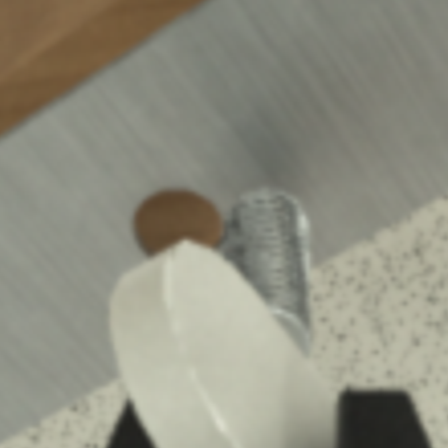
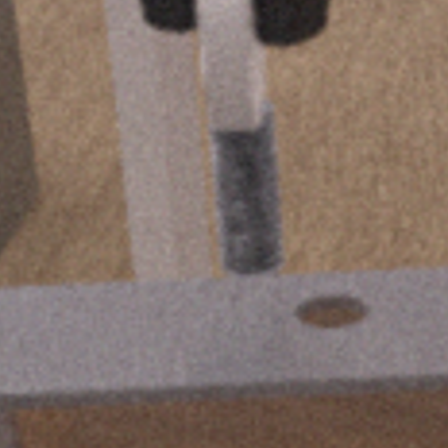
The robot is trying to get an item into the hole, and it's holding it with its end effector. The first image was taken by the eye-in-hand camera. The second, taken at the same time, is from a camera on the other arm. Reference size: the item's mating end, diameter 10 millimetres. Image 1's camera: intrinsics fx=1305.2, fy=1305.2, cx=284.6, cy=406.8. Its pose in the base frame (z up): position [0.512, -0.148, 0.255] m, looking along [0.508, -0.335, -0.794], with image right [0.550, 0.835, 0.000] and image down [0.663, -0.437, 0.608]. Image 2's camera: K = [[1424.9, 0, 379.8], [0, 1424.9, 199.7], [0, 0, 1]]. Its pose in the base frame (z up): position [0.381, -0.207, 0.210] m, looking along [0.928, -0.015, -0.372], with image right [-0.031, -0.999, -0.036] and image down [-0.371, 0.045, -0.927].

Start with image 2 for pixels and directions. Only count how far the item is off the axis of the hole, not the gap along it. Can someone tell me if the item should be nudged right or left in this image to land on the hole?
It should be nudged right.

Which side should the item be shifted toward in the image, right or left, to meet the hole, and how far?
Right, 11 mm

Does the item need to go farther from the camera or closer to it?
Closer to the camera, by 3 mm.

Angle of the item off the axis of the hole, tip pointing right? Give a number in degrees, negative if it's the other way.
0
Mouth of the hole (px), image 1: [178, 229]
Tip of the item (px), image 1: [266, 225]
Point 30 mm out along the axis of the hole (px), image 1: [159, 374]
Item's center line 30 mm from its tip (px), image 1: [262, 379]
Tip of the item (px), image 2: [252, 265]
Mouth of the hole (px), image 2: [332, 311]
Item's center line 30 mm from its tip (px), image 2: [237, 71]
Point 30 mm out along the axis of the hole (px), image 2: [322, 119]
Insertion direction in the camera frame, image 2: [0.04, 0.93, 0.37]
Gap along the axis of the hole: 7 mm
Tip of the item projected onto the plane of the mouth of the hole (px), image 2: [255, 308]
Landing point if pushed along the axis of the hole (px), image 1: [266, 196]

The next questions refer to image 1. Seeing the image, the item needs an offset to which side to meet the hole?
The left

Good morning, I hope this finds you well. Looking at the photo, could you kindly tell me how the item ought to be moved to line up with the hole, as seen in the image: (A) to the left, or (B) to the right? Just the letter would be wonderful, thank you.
A

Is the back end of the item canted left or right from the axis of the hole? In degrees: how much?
0°

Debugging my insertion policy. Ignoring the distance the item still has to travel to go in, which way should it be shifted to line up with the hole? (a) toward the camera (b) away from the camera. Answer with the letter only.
b

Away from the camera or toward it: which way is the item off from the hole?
toward
